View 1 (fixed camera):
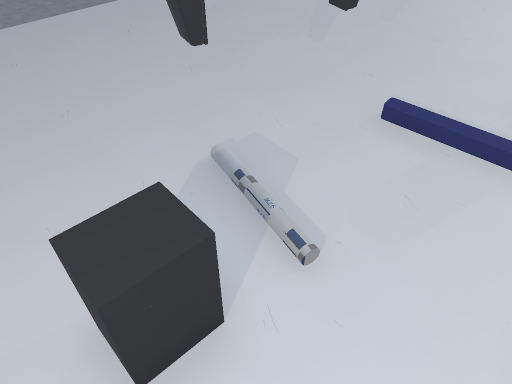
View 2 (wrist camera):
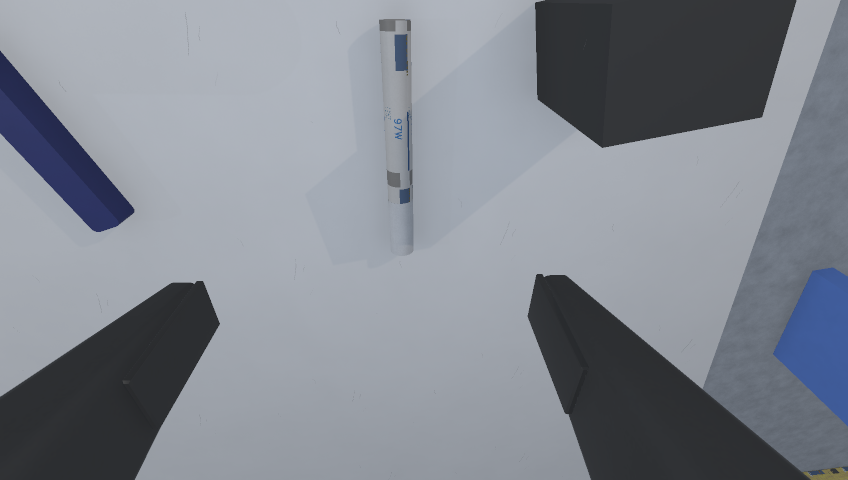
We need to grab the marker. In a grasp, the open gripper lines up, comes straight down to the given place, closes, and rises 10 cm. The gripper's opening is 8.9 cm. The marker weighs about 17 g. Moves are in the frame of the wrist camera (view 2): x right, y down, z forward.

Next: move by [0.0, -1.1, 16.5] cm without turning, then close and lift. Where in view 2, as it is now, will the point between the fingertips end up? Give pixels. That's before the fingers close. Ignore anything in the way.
[404, 247]

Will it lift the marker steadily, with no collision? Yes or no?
Yes
